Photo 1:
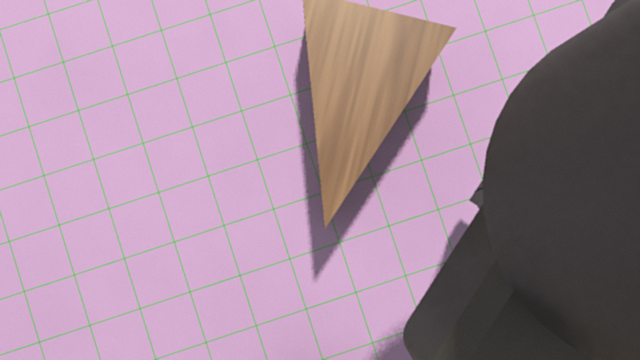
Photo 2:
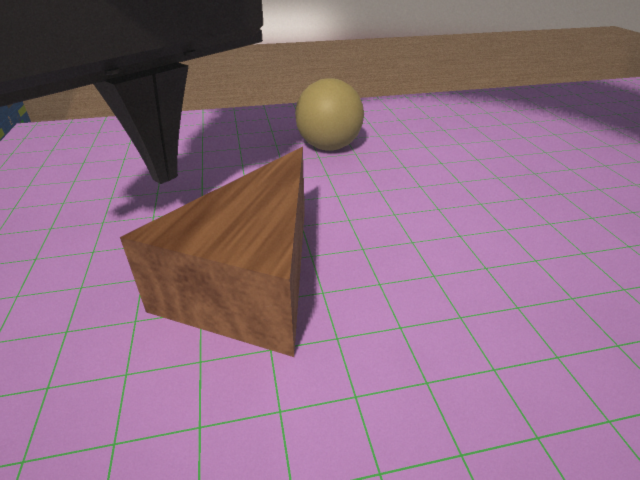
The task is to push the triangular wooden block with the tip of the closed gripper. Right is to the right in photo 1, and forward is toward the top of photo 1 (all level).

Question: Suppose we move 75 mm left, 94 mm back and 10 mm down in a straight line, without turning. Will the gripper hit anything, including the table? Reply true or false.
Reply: true
